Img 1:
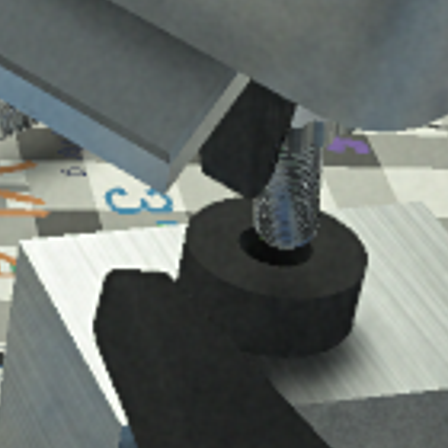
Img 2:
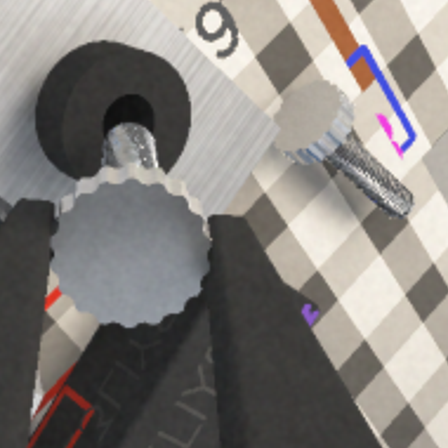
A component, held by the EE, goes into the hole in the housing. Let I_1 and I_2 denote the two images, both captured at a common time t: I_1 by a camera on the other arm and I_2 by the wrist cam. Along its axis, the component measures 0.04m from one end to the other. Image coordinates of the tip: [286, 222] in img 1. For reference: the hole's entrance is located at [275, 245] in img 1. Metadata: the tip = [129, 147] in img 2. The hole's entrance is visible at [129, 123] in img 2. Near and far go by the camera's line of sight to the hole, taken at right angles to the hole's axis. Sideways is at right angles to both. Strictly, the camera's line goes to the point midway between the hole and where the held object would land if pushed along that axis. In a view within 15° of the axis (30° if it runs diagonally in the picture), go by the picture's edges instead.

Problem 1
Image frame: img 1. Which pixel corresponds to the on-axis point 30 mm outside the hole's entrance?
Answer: [319, 44]

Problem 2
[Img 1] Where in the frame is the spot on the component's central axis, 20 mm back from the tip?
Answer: [288, 143]

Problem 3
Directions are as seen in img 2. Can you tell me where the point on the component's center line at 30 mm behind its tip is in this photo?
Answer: [130, 223]

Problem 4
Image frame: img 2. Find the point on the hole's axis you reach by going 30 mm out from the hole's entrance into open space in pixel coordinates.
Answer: [240, 169]

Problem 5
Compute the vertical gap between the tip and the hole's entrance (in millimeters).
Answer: 6.4 mm

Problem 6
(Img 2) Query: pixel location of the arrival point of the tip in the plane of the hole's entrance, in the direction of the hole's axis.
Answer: [108, 137]

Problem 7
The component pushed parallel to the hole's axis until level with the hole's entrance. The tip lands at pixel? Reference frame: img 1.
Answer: [277, 263]

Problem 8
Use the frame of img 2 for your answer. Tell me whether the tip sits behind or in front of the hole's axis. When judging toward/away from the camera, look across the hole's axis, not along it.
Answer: In front

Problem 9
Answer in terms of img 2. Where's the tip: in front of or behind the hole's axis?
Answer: In front

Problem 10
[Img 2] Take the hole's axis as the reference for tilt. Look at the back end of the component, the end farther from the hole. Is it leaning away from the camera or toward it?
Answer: Toward it

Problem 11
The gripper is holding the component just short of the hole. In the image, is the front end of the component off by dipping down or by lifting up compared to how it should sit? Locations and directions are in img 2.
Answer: up

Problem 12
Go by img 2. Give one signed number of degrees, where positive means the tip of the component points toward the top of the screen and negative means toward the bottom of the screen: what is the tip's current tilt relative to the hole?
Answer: 16
